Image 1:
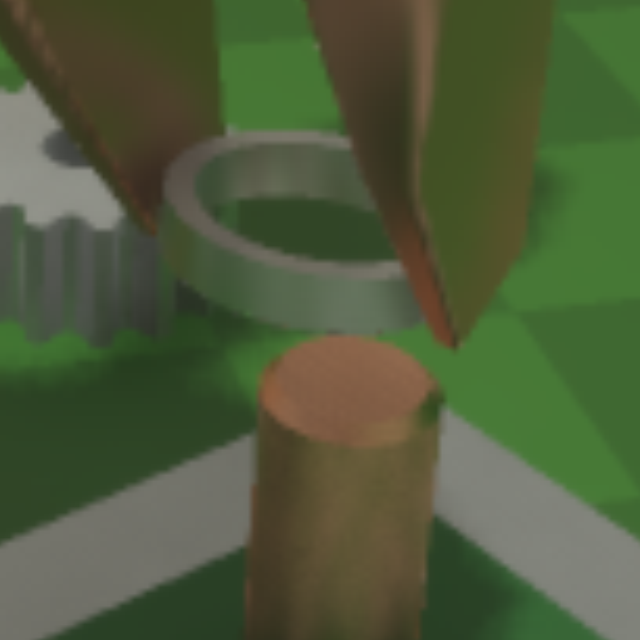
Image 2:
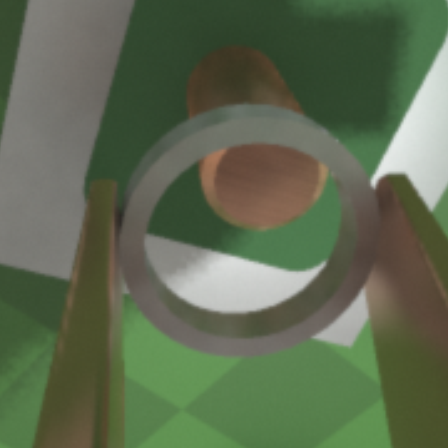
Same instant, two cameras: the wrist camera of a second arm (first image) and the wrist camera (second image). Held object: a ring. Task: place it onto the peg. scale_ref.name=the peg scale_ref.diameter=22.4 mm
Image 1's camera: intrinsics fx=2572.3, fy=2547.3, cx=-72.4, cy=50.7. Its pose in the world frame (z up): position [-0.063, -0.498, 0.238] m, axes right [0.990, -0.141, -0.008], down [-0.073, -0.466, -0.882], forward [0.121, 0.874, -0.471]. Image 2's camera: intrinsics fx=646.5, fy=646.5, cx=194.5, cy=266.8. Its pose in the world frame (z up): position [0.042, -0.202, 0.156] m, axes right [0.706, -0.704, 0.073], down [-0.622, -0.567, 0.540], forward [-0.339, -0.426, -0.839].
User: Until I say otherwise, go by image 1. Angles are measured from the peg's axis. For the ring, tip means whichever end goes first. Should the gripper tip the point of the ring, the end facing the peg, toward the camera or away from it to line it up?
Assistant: Away from it

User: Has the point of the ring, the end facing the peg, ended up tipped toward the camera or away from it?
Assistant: Toward the camera

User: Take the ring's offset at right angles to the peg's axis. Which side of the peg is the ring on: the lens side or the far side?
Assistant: the far side

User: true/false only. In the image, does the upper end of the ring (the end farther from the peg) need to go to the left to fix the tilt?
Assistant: true

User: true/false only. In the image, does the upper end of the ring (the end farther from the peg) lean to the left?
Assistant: false

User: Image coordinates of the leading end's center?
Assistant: (313, 255)

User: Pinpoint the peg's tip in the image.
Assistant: (352, 378)

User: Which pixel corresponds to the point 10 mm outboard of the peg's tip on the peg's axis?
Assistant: (358, 310)

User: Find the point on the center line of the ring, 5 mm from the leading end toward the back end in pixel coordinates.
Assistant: (318, 219)

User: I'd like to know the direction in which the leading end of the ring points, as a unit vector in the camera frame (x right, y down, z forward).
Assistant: [-0.08, 0.91, 0.42]

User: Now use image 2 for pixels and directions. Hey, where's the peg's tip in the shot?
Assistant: (267, 179)

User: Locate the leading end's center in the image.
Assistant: (242, 226)

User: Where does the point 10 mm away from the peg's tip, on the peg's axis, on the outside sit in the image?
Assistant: (277, 206)

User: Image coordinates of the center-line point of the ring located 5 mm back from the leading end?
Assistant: (248, 240)

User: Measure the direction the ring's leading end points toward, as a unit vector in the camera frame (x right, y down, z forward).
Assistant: [-0.10, -0.45, 0.89]

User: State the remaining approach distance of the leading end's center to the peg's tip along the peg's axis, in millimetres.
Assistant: 15.7 mm

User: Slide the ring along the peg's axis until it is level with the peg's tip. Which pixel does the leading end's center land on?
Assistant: (230, 182)

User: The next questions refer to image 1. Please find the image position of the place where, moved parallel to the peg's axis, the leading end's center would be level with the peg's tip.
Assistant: (305, 362)
